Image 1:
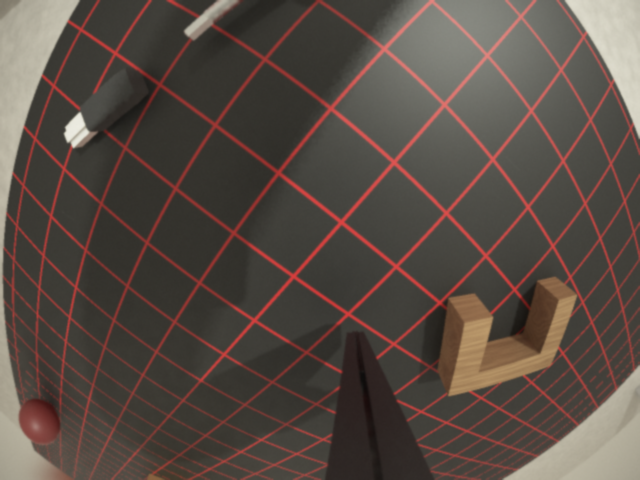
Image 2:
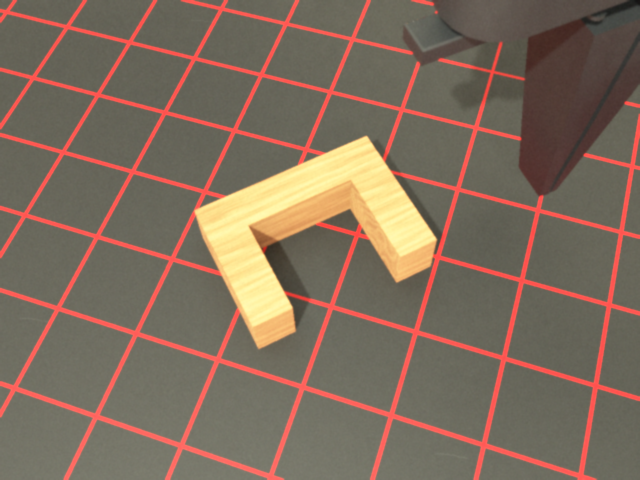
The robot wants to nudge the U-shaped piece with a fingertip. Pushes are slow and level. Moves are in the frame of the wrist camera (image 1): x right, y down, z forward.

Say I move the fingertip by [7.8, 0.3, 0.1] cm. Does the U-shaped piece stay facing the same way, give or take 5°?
No

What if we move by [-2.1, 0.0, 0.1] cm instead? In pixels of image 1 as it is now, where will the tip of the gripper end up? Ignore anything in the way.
[307, 342]

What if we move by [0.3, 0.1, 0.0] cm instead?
[361, 344]

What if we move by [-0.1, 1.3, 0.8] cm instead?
[349, 362]

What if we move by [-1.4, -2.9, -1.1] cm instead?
[324, 283]

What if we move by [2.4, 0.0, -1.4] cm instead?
[415, 352]
